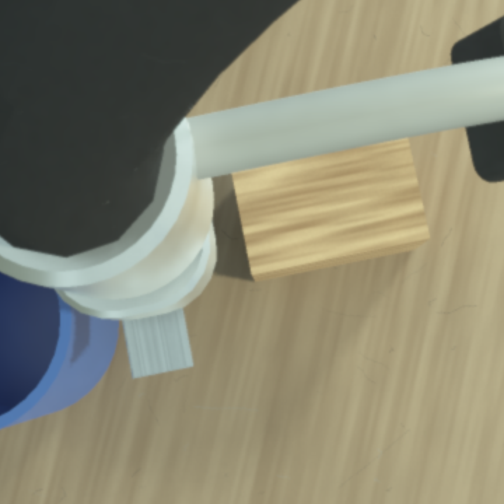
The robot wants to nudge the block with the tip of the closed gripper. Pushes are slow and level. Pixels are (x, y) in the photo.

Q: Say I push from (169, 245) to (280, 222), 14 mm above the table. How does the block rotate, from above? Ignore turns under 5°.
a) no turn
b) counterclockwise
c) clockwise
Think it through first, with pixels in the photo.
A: In the photo, it goes mostly right.
The center of mass is at (327, 210).
The push's line passes through the center of mass.
Pushing right, through the center of mass, slides it with almost no turn.
Answer: a
